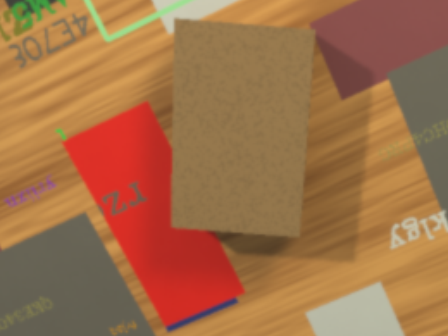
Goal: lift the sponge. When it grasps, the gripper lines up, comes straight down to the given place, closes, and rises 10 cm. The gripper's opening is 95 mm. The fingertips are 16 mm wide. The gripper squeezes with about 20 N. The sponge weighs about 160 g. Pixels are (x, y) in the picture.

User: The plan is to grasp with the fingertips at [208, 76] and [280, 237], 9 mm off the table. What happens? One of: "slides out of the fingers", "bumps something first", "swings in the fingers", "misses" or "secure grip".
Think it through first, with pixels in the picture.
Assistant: Way in: a finger hits the sponge at [185, 81].
Answer: bumps something first
